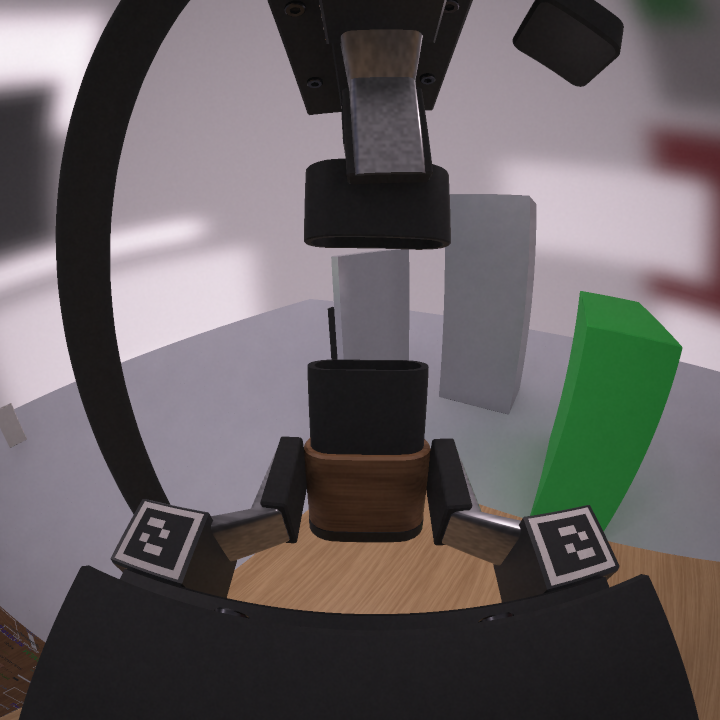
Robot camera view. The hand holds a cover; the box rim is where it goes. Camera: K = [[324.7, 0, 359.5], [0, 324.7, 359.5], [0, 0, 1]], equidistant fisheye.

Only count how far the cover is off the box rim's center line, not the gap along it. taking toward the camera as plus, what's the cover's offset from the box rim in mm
+2 mm

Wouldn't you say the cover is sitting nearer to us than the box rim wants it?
Yes

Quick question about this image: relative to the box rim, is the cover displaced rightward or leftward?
It's displaced rightward.
